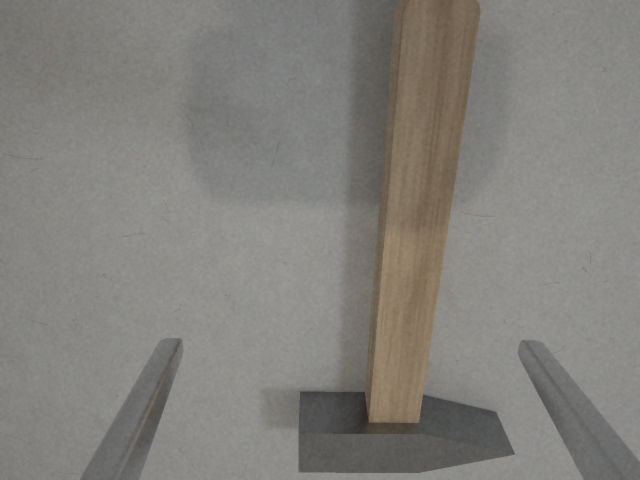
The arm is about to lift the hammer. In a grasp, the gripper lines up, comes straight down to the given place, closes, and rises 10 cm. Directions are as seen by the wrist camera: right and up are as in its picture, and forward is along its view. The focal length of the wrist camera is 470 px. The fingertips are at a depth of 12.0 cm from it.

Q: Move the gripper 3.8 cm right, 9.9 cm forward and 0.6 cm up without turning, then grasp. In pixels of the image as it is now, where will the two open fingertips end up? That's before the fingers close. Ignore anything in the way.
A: (326, 283) and (510, 285)

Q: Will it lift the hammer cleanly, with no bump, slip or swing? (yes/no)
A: no

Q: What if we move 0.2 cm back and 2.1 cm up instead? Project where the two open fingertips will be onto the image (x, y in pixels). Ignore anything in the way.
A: (181, 262) and (522, 265)

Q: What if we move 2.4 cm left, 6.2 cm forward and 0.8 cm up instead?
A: (166, 288) and (388, 289)

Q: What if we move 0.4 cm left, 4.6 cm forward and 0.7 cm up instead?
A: (209, 295) and (451, 297)

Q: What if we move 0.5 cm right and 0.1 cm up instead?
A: (204, 342) and (539, 344)
